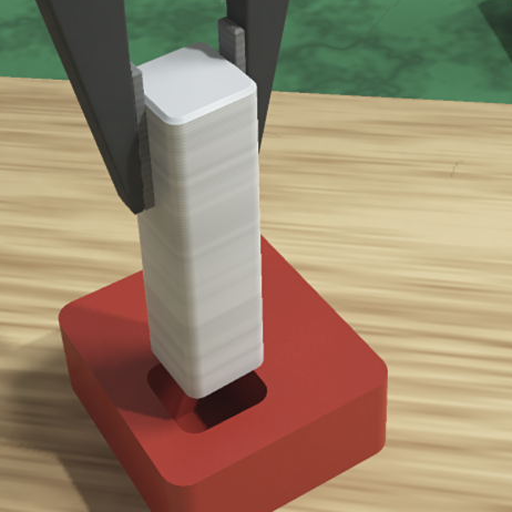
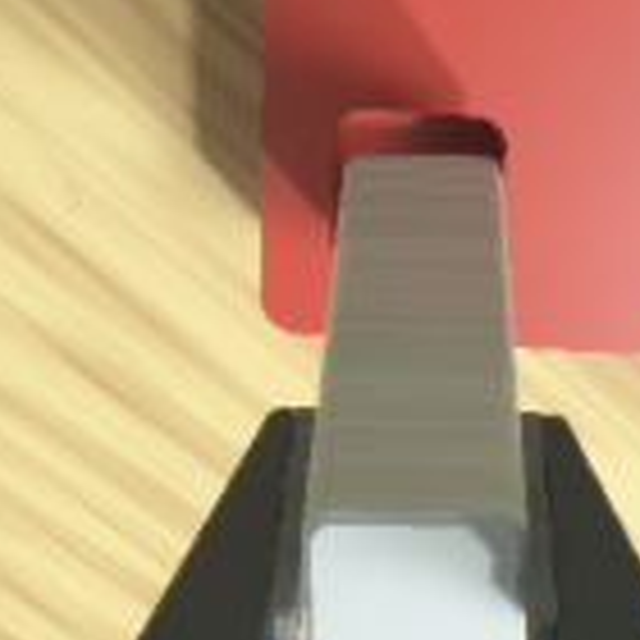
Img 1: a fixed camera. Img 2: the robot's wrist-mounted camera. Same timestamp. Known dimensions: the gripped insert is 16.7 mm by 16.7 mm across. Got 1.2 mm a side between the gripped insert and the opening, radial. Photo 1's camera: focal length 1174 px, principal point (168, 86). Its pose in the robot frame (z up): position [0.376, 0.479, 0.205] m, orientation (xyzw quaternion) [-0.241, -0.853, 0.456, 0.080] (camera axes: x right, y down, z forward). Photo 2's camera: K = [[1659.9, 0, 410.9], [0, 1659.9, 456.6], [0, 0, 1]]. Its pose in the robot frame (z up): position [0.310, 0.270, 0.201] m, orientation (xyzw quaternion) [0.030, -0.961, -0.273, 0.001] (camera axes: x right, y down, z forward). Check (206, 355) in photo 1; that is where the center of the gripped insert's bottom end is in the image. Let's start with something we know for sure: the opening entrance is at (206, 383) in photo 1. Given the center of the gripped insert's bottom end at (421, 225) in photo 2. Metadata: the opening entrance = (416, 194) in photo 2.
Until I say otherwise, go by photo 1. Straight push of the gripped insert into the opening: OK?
Not yet. Roll the gripped insert 2° clockwise, as seen from its back end. Then push it straight in.
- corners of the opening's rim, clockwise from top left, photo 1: (140, 373), (222, 332), (274, 395), (188, 439)
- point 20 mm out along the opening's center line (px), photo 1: (199, 310)
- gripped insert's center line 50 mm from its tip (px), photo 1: (193, 153)
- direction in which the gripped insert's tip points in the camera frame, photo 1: [0.06, 0.80, 0.60]
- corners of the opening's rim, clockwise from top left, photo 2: (334, 107), (509, 118), (494, 277), (328, 267)
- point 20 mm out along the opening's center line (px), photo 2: (414, 272)
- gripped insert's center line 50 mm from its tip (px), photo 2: (416, 491)
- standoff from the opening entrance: 7.8 mm
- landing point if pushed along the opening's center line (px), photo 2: (422, 196)
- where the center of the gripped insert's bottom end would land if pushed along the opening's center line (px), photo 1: (209, 383)
